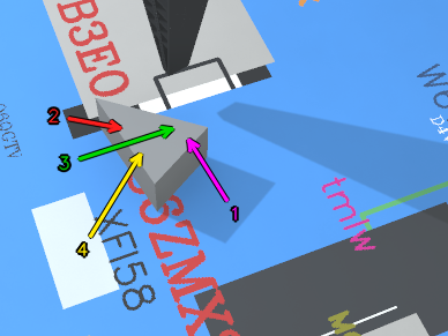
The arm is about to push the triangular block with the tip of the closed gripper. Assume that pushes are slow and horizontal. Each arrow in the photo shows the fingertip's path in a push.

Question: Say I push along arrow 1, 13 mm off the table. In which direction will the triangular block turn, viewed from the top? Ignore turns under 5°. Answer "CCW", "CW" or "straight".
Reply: CCW
